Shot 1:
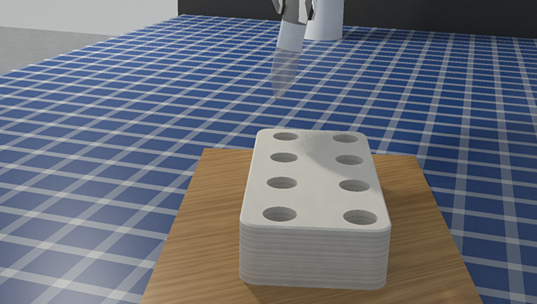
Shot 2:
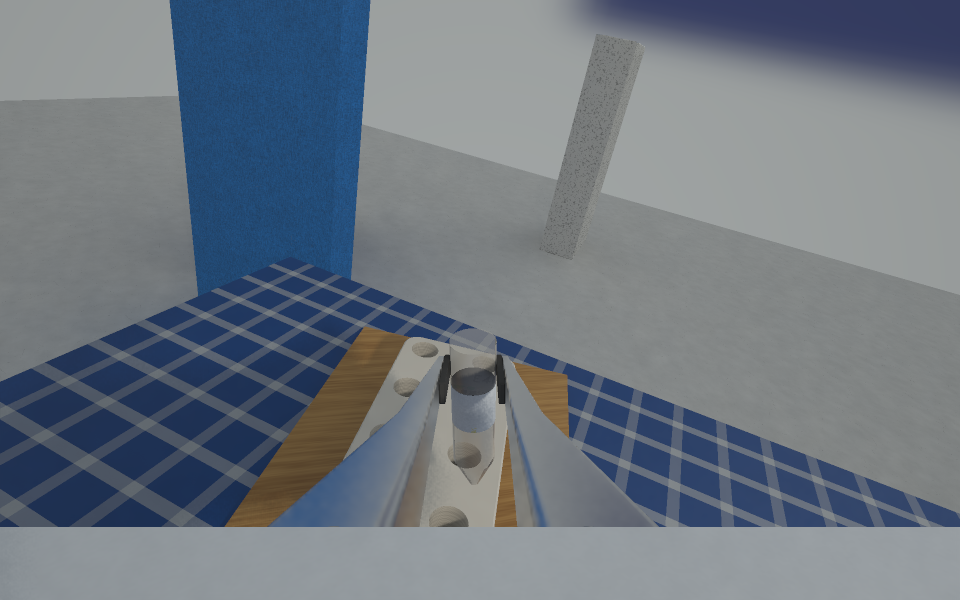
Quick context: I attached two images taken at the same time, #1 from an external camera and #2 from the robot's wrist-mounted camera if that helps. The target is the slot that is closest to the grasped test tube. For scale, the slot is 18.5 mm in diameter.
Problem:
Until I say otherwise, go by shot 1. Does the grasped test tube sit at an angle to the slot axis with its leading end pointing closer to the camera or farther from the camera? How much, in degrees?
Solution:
closer, 1°
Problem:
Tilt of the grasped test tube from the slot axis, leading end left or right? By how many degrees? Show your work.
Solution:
Leading end at x=277, y=98
50 mm back along its center line: x=293, y=28
If it were straight, that would be at x=279, y=27
The difference has a component of 13.6 px right
At about 1.48 px/mm, that's 13.6 / 1.48 = 9.2 mm
Its back end leans asin(9.2 / 50) = 11° that way, so its leading end points left
=> left, 11°
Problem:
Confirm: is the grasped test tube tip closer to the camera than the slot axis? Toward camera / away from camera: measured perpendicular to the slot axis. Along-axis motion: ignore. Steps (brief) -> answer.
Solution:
Shot 1: leading end at x=277, y=98, slot at x=285, y=136
Shot 2: leading end at x=474, y=481, slot at x=448, y=523
Let g be the gap along the axis, d the offset away from shot 1's camera, and s the offset to the right in shot 1
s ≈ -6.5 mm
In shot 1 it looks 26.1 mm out along the axis: 0.95 g + 0.32 d = 26.1
In shot 2 it looks 18.5 mm out along the axis: 0.61 g - 0.79 d - 0.02 s = 18.5
Solving: g = 28.0 mm, d = -1.6 mm
=> yes
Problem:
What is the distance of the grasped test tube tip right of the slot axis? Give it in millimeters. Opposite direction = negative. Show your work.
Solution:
Leading end at x=277, y=98, slot at x=285, y=136
Gap along the axis ≈ 28.2 mm
Pushed straight in, it lands at x=276, y=136
Its miss has a component of 9.0 px left
Scale that way ≈ 1.39 px/mm
Offset = 9.0 / 1.39 = 6.5 mm
=> -6.5
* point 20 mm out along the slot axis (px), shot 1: x=286, y=109
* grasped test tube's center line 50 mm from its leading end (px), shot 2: x=473, y=390
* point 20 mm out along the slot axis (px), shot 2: x=455, y=493
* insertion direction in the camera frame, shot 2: [-0.19, 0.86, 0.47]
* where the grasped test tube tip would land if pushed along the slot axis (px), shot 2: x=463, y=523
